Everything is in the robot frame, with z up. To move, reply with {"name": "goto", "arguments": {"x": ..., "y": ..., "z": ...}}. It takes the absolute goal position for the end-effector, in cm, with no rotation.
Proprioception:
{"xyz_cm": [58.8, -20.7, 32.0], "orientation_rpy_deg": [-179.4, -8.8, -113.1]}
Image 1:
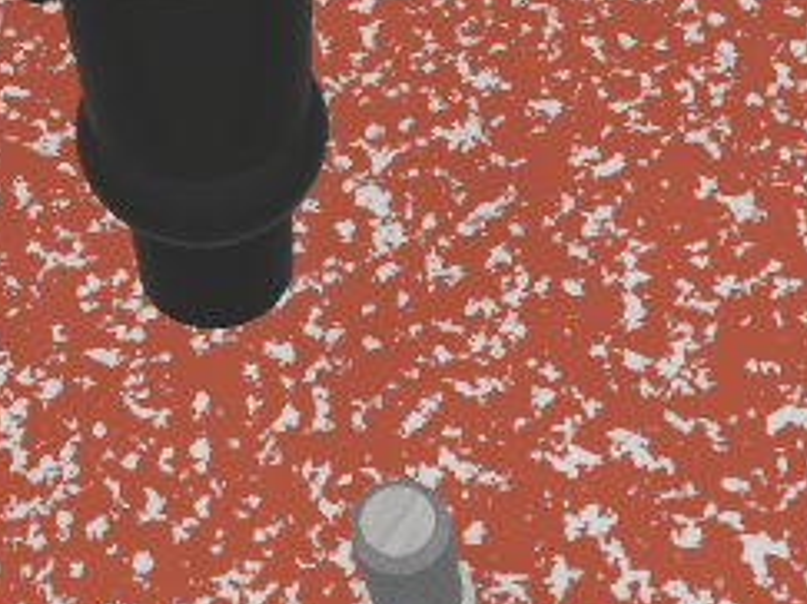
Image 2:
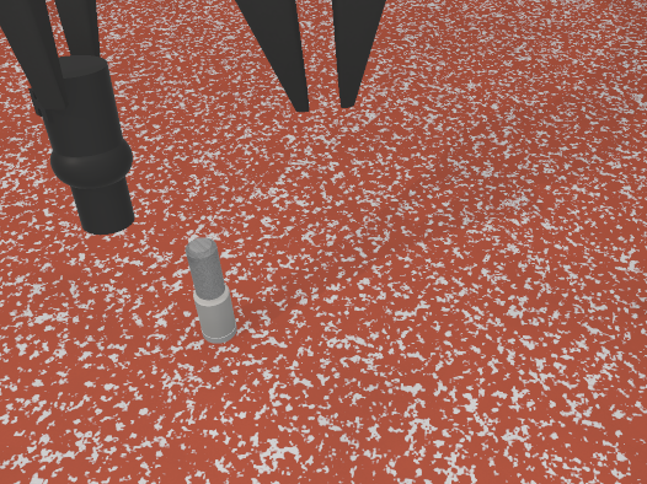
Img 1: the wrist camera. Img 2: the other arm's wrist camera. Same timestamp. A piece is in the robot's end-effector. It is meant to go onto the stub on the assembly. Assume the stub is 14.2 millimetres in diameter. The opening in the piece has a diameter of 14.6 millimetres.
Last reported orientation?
[-179.4, -8.8, -113.1]
